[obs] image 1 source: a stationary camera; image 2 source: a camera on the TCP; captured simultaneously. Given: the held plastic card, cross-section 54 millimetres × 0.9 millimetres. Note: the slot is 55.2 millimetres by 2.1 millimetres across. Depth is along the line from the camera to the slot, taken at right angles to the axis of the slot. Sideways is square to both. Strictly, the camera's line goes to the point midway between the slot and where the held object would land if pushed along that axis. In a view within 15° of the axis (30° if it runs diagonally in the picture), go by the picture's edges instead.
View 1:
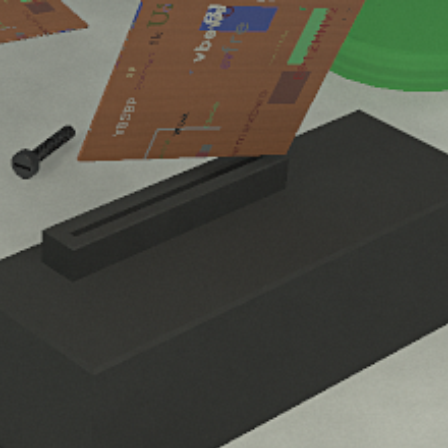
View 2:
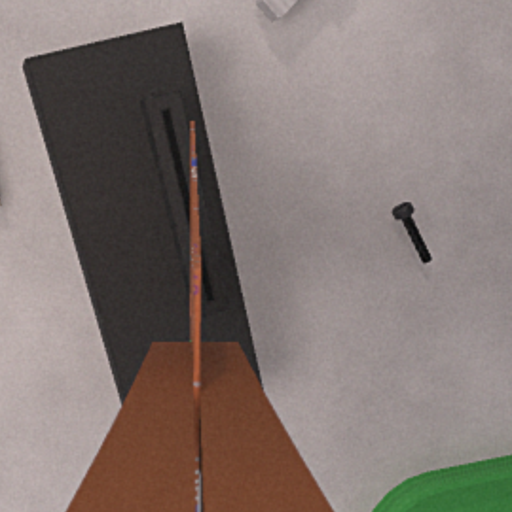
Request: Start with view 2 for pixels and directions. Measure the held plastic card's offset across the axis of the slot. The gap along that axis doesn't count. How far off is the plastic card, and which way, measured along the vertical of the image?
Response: 2.6 mm toward the bottom
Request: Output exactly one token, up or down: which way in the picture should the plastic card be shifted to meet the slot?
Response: up
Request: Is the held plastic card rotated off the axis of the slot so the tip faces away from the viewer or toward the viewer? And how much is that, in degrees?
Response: 5° away
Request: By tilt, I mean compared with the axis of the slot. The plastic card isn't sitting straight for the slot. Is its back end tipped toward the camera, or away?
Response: Toward
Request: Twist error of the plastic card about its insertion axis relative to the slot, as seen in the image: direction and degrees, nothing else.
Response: clockwise 12°
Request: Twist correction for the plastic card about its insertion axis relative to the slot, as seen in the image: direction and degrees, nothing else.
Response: counterclockwise 12°
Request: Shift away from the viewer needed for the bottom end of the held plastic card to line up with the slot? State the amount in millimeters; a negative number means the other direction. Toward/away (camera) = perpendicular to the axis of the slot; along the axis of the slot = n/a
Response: 0.3
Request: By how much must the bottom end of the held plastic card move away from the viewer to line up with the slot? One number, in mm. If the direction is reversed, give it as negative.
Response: 0.3
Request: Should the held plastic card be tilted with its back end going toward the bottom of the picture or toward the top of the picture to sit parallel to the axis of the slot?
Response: Up
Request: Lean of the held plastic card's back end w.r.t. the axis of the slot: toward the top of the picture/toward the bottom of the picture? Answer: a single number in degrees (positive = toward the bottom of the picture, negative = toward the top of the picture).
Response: 18
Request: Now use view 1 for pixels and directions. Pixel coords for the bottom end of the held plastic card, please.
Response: x=185, y=157
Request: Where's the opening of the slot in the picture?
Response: x=170, y=191
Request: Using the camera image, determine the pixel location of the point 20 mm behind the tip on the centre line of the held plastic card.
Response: x=221, y=79
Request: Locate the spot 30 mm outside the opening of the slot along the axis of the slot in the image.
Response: x=179, y=60
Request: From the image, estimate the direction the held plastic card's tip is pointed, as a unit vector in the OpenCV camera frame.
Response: [-0.33, 0.65, 0.69]
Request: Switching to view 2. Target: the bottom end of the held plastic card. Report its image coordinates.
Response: x=192, y=222
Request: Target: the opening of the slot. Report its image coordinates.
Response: x=189, y=210
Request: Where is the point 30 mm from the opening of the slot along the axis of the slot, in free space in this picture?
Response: x=221, y=227
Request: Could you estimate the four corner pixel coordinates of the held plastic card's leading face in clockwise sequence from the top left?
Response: x=190, y=126, x=194, y=126, x=193, y=306, x=190, y=306
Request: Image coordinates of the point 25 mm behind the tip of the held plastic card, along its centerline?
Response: x=192, y=261
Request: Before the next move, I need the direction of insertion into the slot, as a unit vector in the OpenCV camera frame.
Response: [-0.24, -0.25, 0.94]
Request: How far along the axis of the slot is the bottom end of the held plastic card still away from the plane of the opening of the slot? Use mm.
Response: 8.5 mm
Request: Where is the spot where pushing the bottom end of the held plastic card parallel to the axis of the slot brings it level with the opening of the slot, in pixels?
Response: x=184, y=217
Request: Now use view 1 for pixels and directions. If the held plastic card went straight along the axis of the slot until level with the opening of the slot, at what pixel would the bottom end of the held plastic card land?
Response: x=182, y=192
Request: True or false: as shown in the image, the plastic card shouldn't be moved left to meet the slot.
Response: False
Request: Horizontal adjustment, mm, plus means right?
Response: -2.6 mm
